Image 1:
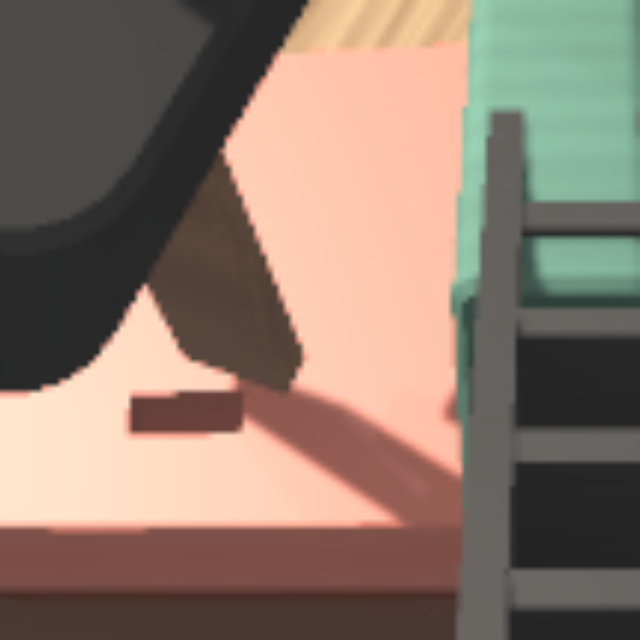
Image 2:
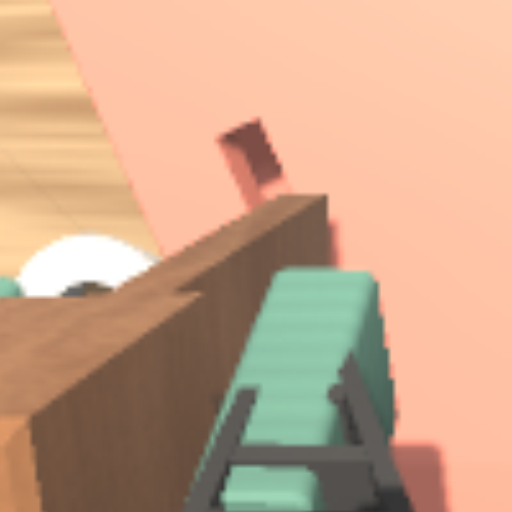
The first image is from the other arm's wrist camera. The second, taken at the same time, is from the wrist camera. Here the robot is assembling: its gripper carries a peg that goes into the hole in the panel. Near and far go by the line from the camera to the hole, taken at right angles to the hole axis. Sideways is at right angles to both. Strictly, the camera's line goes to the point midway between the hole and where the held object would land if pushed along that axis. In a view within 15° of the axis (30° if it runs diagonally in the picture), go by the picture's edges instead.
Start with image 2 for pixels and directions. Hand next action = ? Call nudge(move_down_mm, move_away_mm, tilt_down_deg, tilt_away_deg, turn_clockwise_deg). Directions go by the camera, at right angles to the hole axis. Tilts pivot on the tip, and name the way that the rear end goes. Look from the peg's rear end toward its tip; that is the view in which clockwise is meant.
nudge(-10.3, 2.9, 0, 2, -22)
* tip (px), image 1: (244,357)
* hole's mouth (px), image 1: (185,413)
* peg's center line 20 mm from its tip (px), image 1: (209,281)
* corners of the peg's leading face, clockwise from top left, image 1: (203,321), (306,357), (286,395), (182,357)
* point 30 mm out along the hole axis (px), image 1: (126,312)
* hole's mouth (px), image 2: (264,187)
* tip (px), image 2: (306,261)
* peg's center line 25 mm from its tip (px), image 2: (242,311)
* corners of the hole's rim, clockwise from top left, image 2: (215,138), (258,117), (313,237), (269,256)
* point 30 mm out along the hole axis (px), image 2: (170,236)
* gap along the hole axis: 8 mm
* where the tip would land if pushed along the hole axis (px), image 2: (325,246)
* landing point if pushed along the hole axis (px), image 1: (257,384)
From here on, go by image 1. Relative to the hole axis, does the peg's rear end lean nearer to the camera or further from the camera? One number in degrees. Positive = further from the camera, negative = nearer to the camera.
2
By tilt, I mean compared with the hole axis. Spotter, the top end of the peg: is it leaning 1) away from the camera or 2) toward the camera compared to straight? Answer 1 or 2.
1
